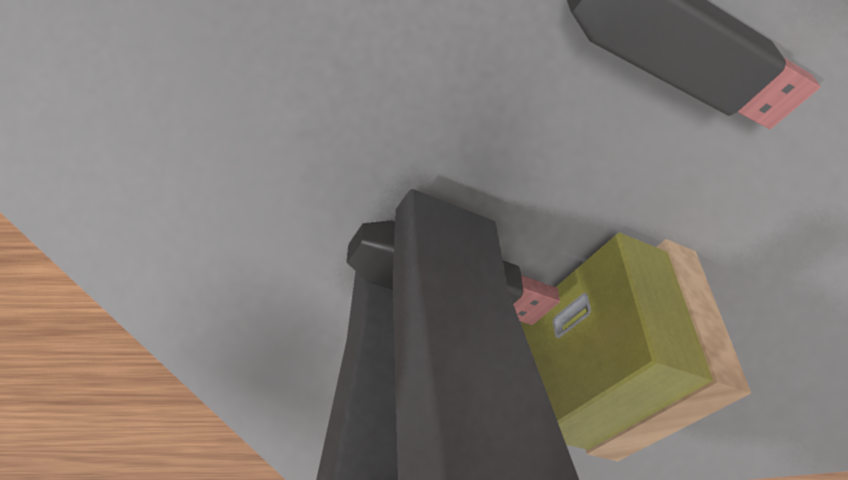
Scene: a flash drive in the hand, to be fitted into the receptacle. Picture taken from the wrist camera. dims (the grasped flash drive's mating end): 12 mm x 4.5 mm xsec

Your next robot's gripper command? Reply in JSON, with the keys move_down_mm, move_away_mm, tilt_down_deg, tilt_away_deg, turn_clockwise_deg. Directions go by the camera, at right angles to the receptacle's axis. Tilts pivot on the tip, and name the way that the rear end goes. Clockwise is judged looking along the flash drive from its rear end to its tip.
{"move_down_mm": 0.1, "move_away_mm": -0.3, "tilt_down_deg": 0, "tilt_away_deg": 0, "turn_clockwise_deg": 0}
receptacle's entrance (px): [571, 315]
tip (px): [545, 306]
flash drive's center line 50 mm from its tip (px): [369, 248]
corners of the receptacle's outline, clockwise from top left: [554, 319], [585, 295], [588, 311], [557, 335]
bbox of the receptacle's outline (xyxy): [554, 295, 588, 335]
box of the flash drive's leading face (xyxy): [530, 287, 561, 325]
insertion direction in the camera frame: [0.88, 0.31, 0.36]
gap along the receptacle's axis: 8.3 mm
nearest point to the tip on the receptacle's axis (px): [545, 307]
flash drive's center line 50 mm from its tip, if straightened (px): [369, 248]
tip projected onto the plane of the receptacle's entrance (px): [570, 315]
